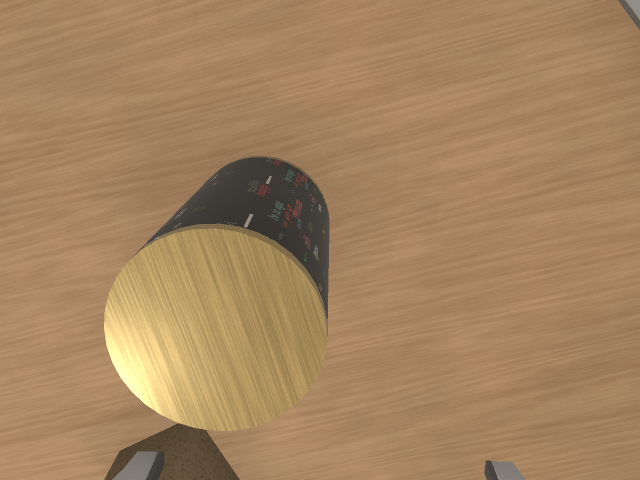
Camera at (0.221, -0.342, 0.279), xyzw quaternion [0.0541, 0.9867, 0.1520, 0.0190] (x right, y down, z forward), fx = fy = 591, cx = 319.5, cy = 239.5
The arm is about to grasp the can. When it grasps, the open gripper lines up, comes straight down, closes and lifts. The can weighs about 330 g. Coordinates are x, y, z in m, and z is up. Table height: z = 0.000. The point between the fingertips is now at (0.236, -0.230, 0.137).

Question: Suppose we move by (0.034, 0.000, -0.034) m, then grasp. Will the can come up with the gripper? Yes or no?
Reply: No

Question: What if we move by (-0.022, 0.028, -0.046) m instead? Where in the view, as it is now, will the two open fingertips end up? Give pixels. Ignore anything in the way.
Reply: (270, 434) and (517, 441)

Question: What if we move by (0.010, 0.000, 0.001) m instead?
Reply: (130, 462) and (451, 471)
